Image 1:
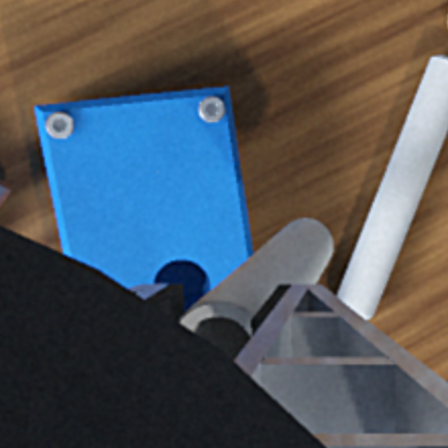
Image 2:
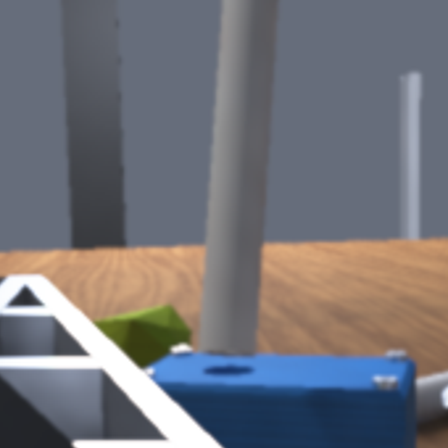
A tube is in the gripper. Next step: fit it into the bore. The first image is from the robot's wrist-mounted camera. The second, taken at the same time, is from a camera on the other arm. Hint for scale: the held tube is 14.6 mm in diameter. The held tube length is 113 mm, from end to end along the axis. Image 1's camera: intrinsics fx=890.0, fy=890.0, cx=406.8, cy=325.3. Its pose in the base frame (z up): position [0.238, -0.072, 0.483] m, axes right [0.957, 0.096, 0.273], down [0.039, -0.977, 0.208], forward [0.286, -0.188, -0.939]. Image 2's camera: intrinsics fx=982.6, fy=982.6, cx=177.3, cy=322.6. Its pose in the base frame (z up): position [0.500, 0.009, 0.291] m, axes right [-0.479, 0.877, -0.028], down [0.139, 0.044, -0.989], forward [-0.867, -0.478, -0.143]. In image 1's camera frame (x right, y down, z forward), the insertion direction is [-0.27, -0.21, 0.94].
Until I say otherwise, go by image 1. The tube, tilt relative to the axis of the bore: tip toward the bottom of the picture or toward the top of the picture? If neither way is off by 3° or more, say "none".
none

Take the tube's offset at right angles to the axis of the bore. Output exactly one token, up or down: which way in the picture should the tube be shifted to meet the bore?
down

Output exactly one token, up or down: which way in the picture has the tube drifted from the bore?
up

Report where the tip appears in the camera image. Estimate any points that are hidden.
(306, 245)

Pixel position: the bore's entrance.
(182, 287)

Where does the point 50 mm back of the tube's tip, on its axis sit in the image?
(280, 277)

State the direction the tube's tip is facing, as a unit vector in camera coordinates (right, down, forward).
[0.00, -0.22, 0.98]

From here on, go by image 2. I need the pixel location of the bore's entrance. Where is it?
(228, 370)

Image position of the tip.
(226, 354)

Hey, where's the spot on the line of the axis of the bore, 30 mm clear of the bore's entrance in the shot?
(226, 266)

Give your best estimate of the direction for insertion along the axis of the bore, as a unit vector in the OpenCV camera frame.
[0.03, 0.99, 0.14]

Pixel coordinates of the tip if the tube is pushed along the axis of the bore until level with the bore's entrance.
(227, 396)

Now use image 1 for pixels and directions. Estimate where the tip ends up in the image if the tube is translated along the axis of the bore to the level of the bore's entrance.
(299, 240)
